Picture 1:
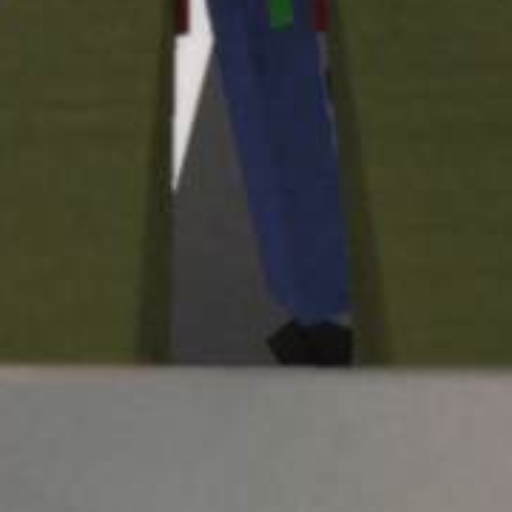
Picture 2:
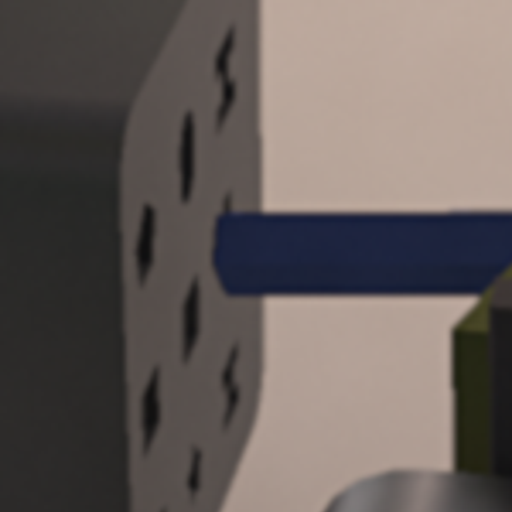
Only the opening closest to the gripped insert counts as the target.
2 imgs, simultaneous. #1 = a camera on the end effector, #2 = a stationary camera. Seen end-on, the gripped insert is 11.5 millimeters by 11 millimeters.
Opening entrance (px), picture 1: [312, 347]
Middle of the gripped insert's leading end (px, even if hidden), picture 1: [316, 291]
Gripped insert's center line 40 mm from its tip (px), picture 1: [272, 46]
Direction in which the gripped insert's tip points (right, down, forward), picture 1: [0.22, 0.79, 0.57]
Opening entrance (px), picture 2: [145, 243]
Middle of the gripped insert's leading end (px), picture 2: [221, 250]
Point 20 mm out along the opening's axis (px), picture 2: [295, 256]
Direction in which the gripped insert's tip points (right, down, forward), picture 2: [-0.96, 0.00, 0.28]
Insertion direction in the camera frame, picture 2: [-0.97, -0.09, 0.20]
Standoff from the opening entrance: 10.0 mm
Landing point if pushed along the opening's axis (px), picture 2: [147, 243]
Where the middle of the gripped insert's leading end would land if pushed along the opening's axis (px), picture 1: [316, 343]

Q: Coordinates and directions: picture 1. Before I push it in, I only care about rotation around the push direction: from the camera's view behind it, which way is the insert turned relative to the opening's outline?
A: Counterclockwise

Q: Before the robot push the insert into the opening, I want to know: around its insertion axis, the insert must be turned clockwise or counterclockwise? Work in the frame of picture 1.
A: Clockwise

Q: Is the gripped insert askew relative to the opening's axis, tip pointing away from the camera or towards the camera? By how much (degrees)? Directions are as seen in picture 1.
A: Away, 1.0°

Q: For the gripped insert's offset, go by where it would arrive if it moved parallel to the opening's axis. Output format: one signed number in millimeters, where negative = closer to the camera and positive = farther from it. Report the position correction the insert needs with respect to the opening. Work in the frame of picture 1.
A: -0.7

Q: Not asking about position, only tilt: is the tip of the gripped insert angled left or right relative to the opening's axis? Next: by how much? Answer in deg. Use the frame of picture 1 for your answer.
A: Right, 6.9°

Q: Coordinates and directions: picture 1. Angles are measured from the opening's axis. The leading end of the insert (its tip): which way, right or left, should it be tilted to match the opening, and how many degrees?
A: Left, 6.9°
